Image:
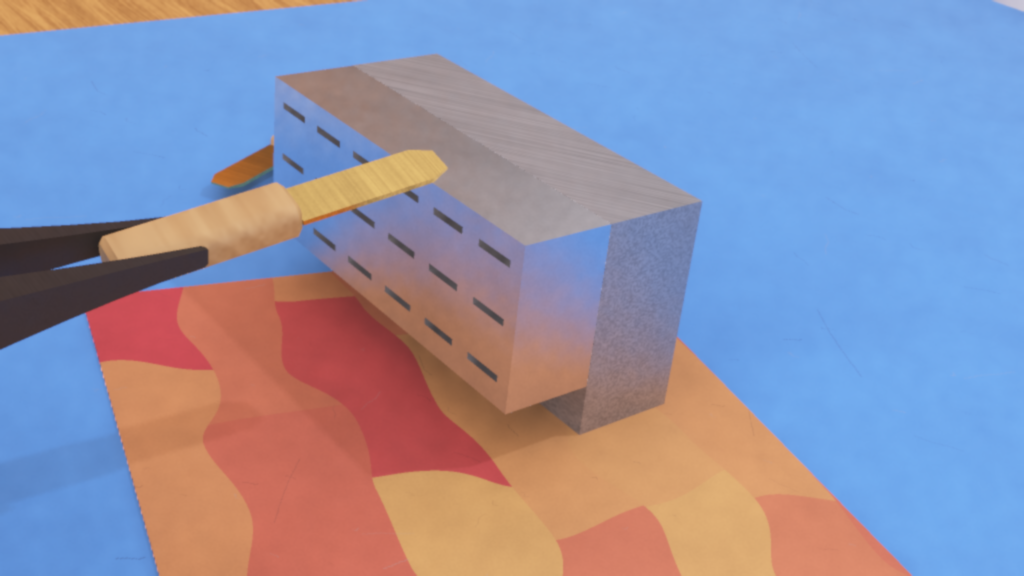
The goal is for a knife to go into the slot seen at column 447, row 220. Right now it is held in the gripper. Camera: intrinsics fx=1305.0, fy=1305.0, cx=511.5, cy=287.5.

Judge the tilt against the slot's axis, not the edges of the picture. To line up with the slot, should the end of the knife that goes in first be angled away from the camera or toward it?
away
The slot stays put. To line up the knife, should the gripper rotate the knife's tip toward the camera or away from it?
Rotate the tip 8° away from the camera.
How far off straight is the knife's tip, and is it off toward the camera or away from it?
8°, toward the camera
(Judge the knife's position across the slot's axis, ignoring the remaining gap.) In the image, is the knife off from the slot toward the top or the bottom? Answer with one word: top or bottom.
top
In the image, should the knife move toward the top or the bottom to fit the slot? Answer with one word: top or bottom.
bottom
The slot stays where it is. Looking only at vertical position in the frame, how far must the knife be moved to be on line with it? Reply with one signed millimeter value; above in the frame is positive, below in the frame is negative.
-22.6 mm
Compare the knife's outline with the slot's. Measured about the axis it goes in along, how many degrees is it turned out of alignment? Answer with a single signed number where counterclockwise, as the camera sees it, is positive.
-12 degrees
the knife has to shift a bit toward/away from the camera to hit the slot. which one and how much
away, 13.0 mm
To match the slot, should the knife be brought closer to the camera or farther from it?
Farther
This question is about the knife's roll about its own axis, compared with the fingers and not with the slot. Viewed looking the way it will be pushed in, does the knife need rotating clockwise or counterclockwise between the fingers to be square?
counterclockwise
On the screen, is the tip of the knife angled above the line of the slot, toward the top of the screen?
Yes
